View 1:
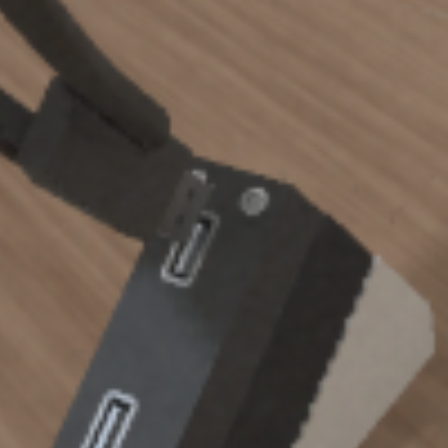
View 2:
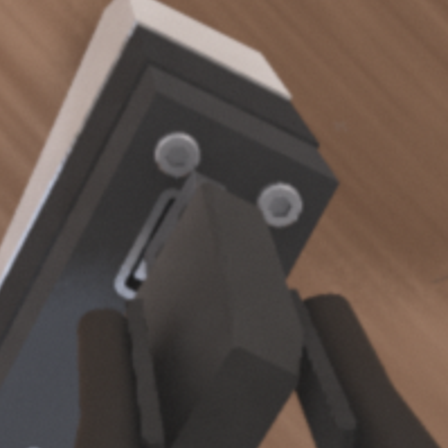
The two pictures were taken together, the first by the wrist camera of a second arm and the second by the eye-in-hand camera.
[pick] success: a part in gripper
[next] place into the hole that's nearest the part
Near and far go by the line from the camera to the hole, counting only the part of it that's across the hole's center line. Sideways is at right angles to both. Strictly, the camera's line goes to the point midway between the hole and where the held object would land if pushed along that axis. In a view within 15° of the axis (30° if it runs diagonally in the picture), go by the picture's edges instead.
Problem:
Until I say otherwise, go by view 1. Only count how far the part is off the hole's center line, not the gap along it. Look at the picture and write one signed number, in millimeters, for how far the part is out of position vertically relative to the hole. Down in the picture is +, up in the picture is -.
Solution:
-4.9 mm
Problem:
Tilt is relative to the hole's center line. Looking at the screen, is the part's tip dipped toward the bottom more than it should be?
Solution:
No
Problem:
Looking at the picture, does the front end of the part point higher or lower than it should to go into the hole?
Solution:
higher
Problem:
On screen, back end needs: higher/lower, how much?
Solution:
Higher, 3°
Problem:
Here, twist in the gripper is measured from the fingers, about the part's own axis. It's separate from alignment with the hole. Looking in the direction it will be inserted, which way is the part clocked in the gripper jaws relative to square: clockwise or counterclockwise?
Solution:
Clockwise
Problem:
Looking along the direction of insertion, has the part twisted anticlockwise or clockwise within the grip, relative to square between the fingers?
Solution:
clockwise
